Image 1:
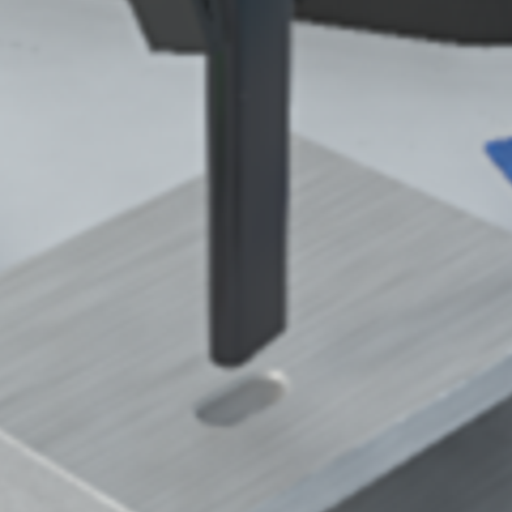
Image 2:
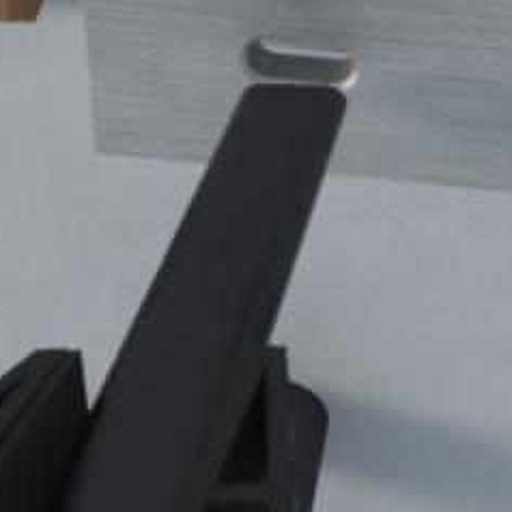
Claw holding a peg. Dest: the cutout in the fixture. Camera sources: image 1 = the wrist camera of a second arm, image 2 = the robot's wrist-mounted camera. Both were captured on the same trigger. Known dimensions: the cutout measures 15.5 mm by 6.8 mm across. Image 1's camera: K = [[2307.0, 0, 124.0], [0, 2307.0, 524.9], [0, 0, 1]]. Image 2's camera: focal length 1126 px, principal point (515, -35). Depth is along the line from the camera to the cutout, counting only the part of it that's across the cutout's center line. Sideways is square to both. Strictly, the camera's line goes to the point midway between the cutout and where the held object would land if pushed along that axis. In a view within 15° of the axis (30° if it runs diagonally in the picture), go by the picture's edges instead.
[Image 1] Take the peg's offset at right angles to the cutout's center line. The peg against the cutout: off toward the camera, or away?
away
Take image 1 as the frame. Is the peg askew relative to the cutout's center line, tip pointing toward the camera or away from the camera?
away
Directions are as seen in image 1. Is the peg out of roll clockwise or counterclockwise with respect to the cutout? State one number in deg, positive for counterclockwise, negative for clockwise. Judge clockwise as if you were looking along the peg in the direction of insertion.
8
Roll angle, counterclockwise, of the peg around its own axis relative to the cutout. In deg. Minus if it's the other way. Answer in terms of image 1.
8
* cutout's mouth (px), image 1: (242, 397)
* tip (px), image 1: (247, 340)
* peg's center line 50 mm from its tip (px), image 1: (248, 22)
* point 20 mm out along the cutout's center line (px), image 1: (244, 278)
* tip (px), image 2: (294, 102)
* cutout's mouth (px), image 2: (299, 64)
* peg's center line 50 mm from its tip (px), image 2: (172, 402)
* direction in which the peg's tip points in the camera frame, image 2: [0.06, -0.48, 0.88]
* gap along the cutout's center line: 9 mm
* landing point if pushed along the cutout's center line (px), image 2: (305, 65)
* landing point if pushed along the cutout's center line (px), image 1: (246, 395)
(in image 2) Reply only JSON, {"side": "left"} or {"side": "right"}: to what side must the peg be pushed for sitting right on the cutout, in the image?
{"side": "left"}
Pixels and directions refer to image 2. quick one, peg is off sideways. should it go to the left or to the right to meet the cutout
to the left
